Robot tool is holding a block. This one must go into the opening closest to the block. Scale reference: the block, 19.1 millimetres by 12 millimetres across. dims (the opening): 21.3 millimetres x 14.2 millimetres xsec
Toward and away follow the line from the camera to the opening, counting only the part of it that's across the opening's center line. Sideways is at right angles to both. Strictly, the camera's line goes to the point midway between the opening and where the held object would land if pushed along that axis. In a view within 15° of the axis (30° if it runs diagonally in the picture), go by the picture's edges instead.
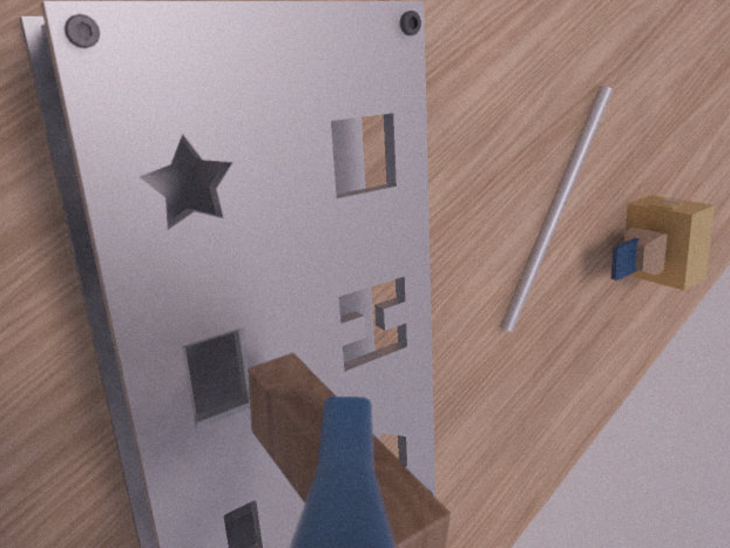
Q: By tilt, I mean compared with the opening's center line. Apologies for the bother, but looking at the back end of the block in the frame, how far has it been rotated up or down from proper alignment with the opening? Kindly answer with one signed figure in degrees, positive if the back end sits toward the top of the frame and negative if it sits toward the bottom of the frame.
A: -5°

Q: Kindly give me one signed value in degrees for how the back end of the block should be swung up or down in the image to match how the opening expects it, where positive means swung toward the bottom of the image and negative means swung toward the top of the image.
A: -5°

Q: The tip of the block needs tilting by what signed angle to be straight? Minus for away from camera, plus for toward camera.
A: -8°

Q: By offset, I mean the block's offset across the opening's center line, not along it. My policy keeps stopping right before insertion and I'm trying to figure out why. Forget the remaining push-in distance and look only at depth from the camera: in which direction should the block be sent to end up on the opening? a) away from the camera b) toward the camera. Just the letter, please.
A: b

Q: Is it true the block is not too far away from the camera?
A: No

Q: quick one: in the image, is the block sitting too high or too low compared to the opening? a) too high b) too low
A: a

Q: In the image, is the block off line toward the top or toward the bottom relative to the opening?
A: Toward the top
